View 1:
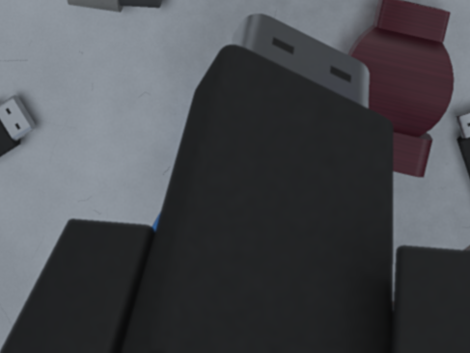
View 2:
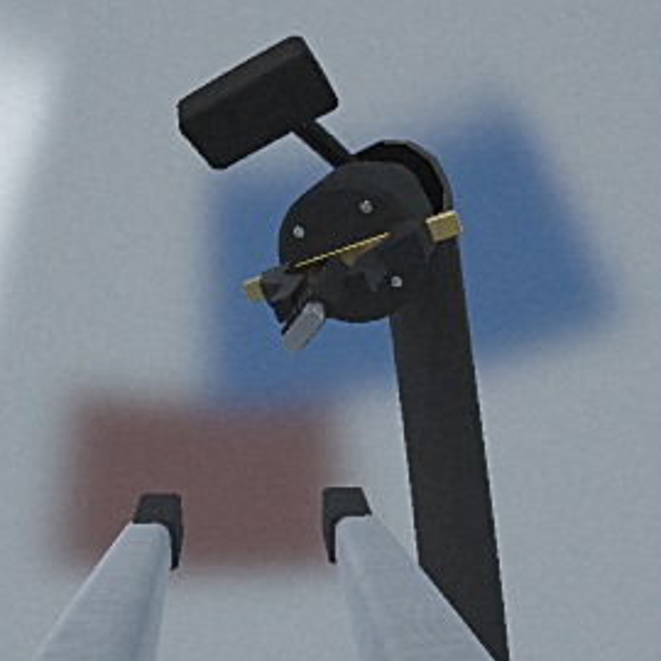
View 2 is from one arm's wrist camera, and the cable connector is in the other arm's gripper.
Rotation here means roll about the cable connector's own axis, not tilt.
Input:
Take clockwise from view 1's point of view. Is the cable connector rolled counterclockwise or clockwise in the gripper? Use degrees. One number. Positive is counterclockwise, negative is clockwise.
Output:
-31
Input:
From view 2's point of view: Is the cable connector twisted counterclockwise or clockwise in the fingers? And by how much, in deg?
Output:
counterclockwise, 31°
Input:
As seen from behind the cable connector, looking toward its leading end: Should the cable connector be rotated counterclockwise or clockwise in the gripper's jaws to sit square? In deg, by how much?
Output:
counterclockwise, 31°
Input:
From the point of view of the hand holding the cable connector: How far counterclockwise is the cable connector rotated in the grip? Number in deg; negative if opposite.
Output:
-31
